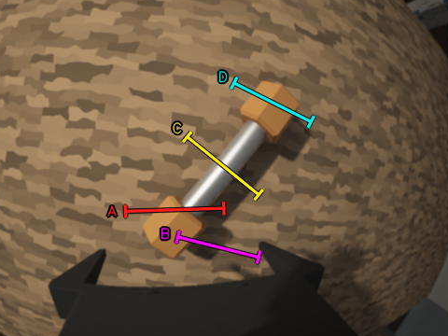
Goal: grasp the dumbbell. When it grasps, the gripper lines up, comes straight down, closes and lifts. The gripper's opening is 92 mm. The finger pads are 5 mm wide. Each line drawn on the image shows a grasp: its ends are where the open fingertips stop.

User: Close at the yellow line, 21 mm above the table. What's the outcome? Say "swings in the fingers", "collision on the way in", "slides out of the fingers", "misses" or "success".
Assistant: success
